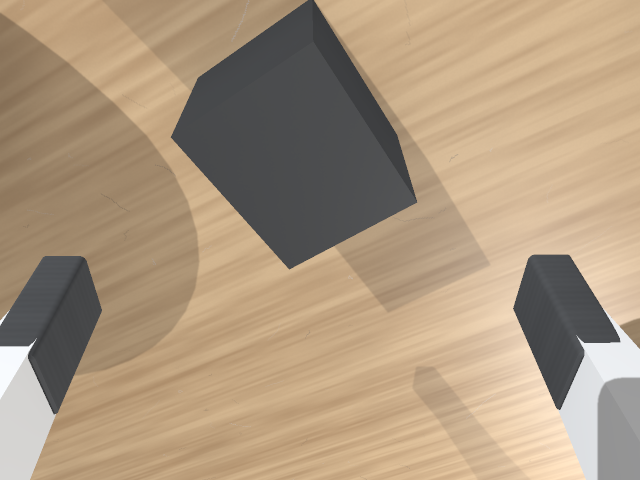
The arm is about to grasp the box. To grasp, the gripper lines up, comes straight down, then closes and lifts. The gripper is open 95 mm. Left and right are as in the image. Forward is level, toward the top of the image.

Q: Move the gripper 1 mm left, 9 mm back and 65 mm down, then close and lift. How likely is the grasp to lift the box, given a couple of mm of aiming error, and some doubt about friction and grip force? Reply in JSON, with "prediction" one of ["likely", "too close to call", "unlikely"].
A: {"prediction": "unlikely"}

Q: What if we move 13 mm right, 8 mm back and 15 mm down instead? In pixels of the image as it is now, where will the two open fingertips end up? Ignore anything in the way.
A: [174, 269] and [545, 268]
